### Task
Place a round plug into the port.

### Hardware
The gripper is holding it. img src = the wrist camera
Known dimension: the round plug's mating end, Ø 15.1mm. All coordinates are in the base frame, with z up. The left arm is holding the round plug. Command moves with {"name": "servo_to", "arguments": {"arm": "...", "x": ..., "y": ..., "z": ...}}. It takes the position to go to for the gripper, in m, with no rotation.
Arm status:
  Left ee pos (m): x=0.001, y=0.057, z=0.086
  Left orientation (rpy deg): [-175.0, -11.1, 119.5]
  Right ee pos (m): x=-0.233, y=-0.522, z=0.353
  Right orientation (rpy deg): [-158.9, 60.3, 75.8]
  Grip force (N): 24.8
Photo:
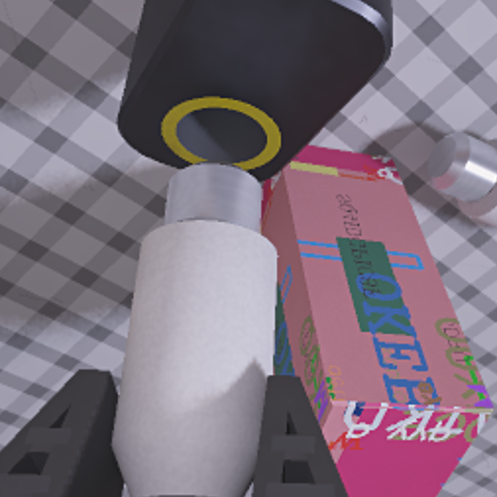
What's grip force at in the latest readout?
24.8 N
